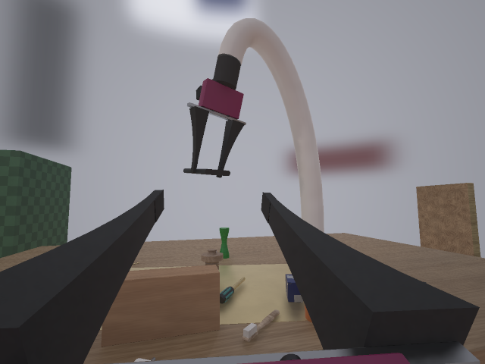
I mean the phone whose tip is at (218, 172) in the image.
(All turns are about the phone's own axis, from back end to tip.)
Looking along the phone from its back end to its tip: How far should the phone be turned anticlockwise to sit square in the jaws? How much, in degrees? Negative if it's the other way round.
6
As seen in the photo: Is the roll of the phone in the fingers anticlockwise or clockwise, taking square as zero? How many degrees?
Anticlockwise, 6°
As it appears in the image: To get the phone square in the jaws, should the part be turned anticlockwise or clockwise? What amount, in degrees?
Clockwise, 6°
